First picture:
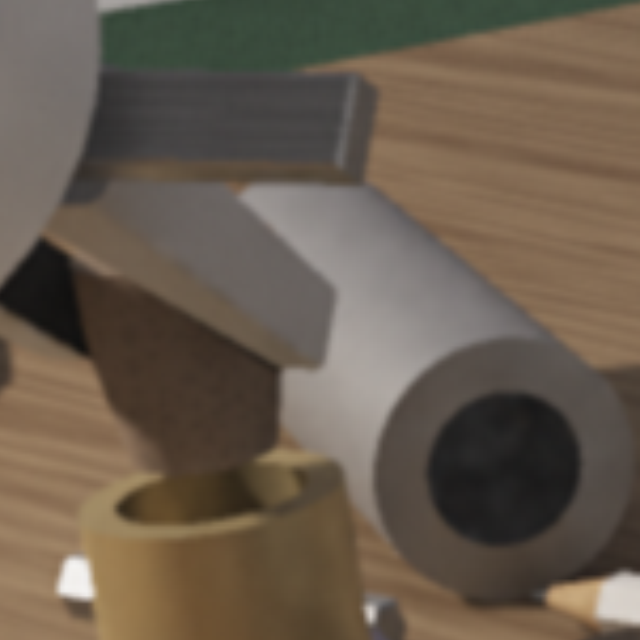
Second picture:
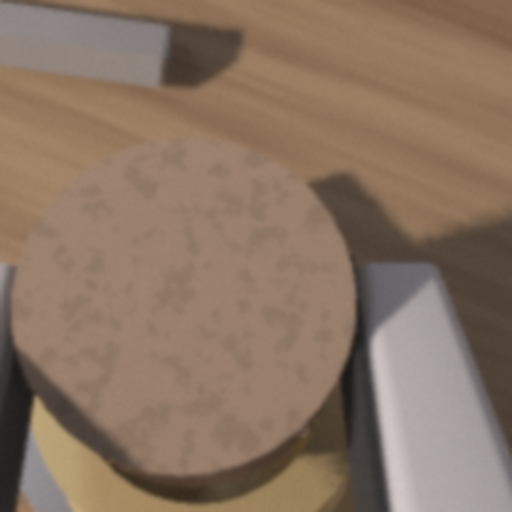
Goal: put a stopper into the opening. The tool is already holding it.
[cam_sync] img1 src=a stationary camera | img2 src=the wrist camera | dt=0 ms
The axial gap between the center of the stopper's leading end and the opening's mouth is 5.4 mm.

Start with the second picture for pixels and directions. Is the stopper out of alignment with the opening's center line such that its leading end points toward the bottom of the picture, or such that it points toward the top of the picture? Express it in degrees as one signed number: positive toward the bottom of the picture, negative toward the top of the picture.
0
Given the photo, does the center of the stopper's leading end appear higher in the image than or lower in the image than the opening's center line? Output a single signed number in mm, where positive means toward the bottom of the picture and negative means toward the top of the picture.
1
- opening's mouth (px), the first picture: (211, 493)
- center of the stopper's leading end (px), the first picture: (205, 452)
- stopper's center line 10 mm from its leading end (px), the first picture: (192, 370)
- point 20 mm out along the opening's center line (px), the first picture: (183, 330)
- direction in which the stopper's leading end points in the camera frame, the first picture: [0.13, 0.96, 0.26]
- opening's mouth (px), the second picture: (199, 372)
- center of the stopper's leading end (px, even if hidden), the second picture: (202, 369)
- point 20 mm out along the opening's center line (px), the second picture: (183, 322)
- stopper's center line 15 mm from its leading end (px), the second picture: (191, 330)
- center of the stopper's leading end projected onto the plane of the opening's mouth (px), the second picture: (205, 381)
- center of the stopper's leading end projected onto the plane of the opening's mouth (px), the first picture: (212, 495)
